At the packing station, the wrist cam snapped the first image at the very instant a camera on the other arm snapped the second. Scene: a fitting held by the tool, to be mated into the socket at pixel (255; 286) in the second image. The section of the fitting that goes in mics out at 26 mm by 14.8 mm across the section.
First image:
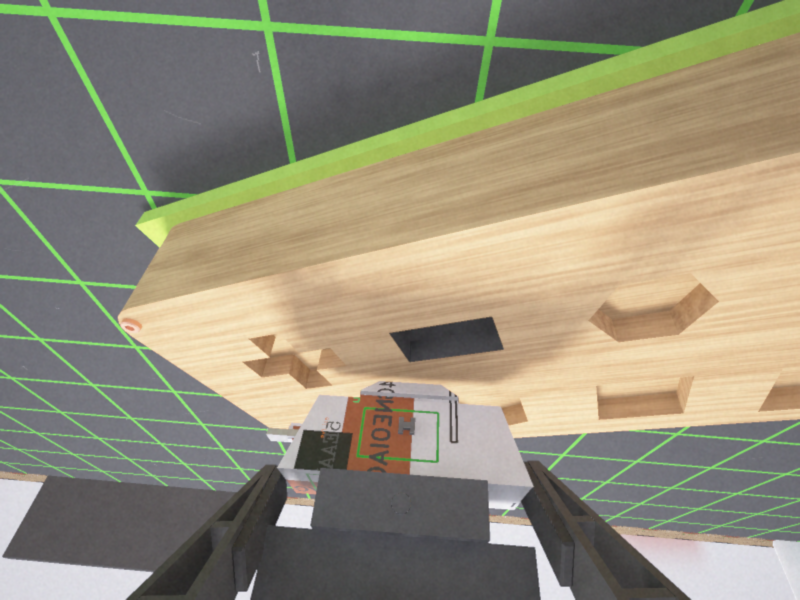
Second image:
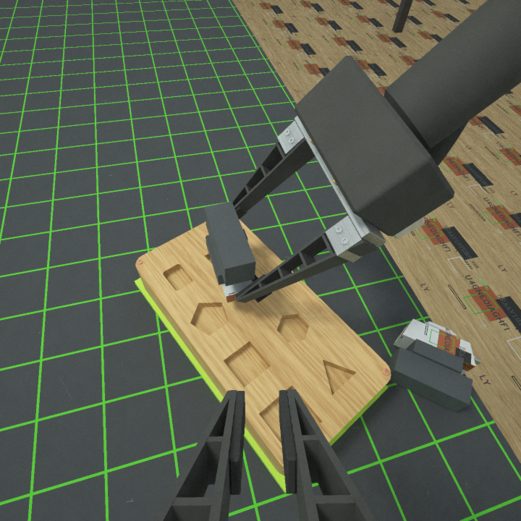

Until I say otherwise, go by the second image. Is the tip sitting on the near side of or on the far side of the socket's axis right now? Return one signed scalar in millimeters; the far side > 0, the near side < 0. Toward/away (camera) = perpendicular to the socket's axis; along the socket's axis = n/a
+3

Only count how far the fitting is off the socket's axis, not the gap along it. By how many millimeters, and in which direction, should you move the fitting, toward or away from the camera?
3 mm toward the camera

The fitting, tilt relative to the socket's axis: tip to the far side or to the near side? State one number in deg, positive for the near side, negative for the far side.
0

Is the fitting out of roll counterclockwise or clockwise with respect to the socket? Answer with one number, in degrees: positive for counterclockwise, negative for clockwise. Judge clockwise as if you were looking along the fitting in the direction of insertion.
-21

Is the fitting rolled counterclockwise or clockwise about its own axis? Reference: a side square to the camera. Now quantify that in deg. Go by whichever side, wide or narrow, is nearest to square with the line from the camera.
14 degrees counterclockwise

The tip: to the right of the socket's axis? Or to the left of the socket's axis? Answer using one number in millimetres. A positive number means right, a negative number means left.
-21

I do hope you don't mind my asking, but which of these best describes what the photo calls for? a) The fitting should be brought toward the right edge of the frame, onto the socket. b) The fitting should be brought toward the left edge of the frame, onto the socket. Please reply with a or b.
a

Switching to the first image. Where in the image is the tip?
(410, 390)

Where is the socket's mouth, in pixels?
(447, 341)

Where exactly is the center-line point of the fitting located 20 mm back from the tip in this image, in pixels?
(405, 462)

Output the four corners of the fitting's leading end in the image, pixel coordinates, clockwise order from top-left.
(378, 380), (441, 384), (439, 400), (380, 396)

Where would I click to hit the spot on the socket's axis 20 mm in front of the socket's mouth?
(446, 415)

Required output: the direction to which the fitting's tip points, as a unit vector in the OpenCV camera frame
[0.07, -0.79, 0.61]

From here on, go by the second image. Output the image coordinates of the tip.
(230, 280)

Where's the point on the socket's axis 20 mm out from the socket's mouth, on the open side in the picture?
(256, 273)

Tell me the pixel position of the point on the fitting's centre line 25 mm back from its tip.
(229, 262)

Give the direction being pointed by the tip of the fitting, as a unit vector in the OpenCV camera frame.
[-0.05, 0.59, 0.81]

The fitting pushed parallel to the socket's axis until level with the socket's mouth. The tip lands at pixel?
(230, 283)

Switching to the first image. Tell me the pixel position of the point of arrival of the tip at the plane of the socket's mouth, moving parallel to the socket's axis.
(411, 375)

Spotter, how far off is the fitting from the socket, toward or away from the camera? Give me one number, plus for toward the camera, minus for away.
-19 mm

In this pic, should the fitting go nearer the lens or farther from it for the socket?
Nearer
